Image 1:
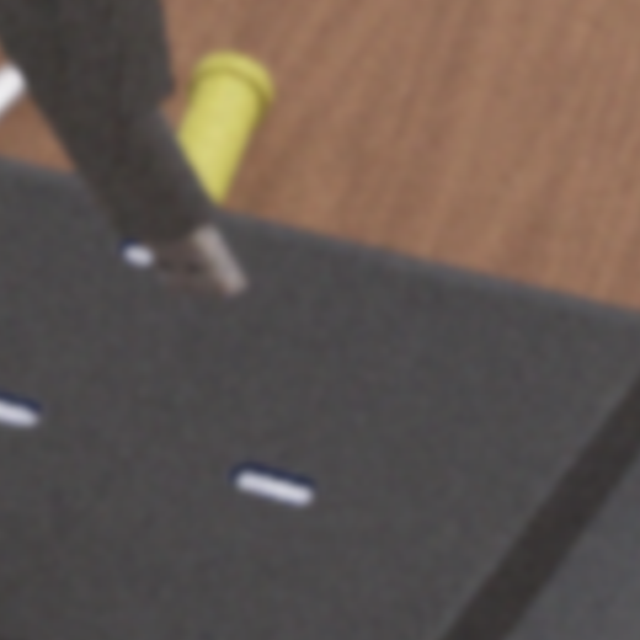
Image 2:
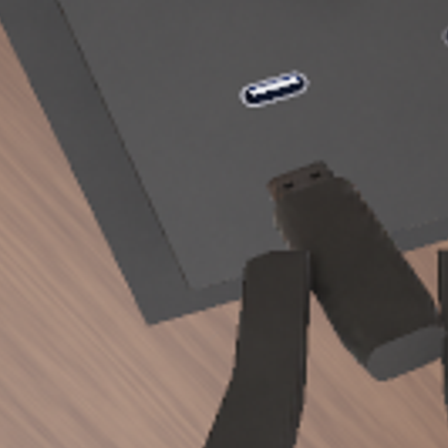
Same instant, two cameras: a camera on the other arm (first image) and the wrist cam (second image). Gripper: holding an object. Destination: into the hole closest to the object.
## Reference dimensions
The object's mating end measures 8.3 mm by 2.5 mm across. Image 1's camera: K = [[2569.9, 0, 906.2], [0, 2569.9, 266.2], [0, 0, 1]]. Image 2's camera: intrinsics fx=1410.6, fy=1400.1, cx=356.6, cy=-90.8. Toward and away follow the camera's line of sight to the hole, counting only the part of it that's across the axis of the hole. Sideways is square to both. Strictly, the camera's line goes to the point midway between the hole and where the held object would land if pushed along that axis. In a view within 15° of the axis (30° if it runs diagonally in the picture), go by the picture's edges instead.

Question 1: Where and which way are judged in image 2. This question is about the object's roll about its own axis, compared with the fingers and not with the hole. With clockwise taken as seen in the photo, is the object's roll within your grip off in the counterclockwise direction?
Yes

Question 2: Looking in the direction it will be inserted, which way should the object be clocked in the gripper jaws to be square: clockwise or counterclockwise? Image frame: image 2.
Clockwise

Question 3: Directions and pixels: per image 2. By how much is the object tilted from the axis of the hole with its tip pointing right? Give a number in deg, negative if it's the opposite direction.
-14

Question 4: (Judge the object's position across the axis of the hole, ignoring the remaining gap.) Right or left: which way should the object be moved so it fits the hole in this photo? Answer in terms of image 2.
left

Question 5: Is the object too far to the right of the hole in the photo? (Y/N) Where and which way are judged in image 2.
Y

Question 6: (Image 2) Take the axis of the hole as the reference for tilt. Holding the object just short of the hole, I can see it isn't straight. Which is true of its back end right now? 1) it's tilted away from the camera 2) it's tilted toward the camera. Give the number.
2

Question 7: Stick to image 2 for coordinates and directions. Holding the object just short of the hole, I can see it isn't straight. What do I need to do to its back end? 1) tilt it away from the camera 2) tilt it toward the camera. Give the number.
1

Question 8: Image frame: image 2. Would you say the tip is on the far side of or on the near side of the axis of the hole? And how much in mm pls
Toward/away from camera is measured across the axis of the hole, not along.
0.2 mm to the far side
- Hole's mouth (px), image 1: [272, 481]
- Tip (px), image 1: [207, 288]
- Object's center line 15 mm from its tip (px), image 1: [119, 143]
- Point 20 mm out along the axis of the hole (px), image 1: [225, 303]
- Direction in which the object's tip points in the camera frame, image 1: [0.32, 0.77, 0.55]
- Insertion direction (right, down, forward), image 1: [0.04, 0.78, 0.62]
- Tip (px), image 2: [297, 177]
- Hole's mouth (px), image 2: [274, 89]
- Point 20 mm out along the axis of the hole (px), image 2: [278, 174]
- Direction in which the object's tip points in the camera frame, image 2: [-0.32, -0.28, 0.90]
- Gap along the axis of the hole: 20.5 mm
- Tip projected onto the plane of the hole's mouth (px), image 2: [290, 89]
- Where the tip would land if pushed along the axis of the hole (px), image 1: [256, 469]
